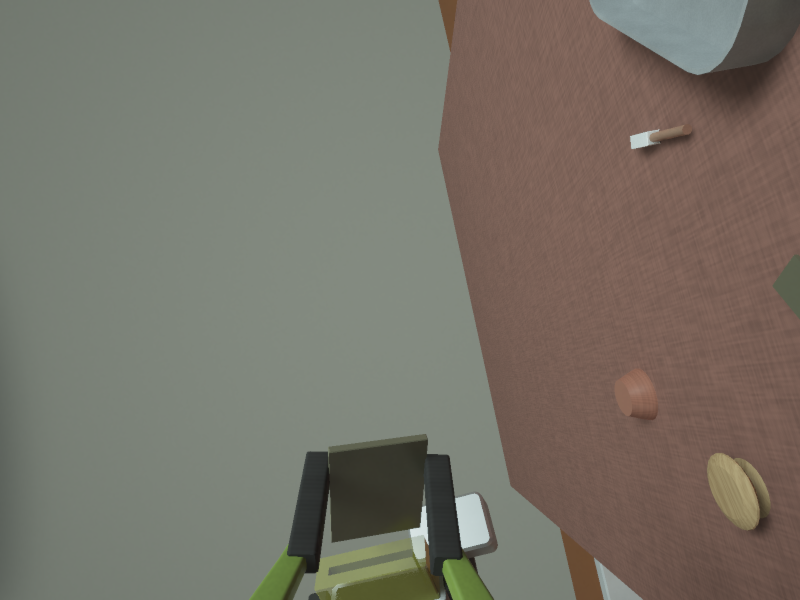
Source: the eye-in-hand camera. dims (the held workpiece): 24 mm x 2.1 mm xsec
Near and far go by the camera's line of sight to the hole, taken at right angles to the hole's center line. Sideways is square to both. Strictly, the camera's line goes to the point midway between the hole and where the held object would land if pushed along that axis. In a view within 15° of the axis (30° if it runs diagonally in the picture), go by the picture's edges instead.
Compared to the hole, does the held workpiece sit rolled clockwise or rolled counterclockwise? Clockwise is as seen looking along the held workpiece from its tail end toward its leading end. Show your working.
Across its leading end, its midline runs from (331, 539) to (419, 524)
Matched to the hole, that would run from (331, 531) to (420, 533)
So it's rolled about 12° counterclockwise
Answer: counterclockwise
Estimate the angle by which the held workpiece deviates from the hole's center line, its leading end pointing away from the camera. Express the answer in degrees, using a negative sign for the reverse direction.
11
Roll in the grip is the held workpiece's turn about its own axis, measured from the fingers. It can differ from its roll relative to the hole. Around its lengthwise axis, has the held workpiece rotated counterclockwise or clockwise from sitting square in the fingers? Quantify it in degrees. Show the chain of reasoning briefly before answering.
Across its leading end, its midline runs from (331, 539) to (419, 524)
Square in the fingers, that would run from (331, 531) to (420, 533)
So it's rolled about 12° counterclockwise
Answer: counterclockwise, 12°
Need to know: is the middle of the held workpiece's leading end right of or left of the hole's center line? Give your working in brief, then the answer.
Leading end at (376, 532), hole at (369, 562)
Gap along the axis ≈ 9.2 mm
Pushed straight in, it lands at (387, 554)
Its miss has a component of 18.9 px right
Scale that way ≈ 3.78 px/mm
Offset = 18.9 / 3.78 = 5.0 mm
Answer: right
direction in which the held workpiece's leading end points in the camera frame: [-0.04, 0.88, 0.47]
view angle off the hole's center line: 42°
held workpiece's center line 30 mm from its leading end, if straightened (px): (335, 450)
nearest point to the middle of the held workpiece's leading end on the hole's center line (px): (358, 540)
